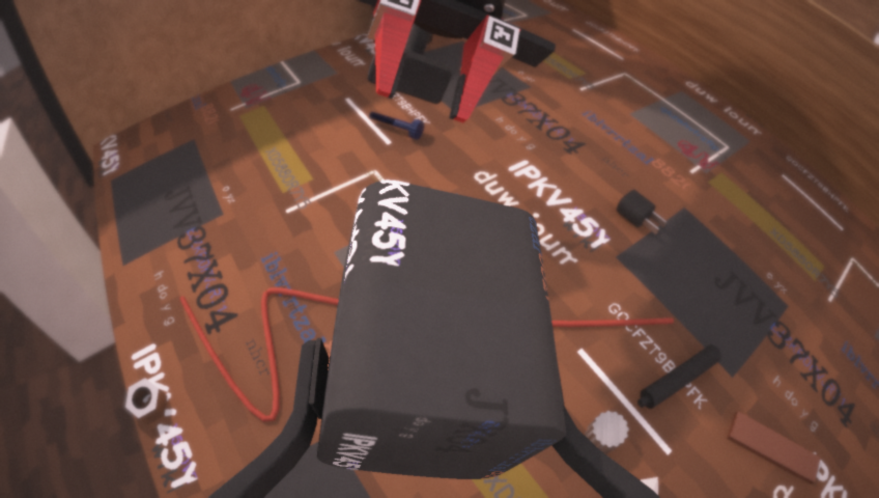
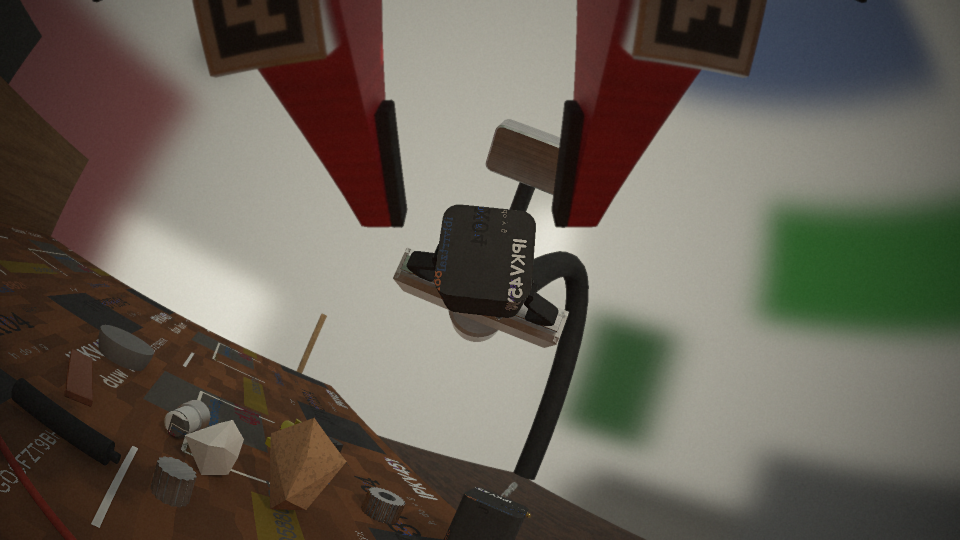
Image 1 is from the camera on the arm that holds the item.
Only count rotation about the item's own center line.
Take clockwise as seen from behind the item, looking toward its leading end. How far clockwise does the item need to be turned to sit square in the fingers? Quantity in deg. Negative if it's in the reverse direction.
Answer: -16
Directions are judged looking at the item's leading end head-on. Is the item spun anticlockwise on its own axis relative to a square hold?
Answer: yes
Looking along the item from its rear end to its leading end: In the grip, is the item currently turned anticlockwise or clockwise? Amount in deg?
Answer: clockwise, 16°
